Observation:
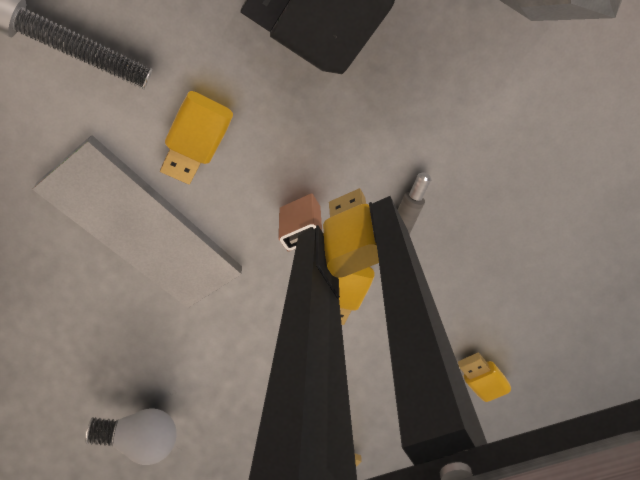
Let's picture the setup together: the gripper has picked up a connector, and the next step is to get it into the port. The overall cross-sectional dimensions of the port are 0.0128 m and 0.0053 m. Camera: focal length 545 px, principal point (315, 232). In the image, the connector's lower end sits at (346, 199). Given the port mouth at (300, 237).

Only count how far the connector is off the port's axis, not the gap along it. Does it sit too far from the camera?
No.
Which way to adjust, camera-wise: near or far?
Far.
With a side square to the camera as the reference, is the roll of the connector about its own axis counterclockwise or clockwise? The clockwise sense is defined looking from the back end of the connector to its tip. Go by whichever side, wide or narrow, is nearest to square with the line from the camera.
Counterclockwise
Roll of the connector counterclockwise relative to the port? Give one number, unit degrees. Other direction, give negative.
0.2
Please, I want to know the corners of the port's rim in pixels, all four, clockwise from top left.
(282, 239), (312, 226), (318, 236), (289, 248)
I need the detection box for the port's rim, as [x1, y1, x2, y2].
[282, 226, 318, 248]
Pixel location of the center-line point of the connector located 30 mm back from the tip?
(354, 255)
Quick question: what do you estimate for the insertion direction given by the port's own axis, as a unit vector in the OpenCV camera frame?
[-0.03, -0.61, 0.80]
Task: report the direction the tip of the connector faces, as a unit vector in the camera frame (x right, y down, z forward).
[-0.03, -0.61, 0.79]
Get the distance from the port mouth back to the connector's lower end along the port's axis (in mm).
7.3 mm
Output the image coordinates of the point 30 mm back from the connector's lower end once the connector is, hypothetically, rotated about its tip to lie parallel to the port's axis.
(354, 255)
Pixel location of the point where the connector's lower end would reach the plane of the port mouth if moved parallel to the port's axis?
(345, 187)
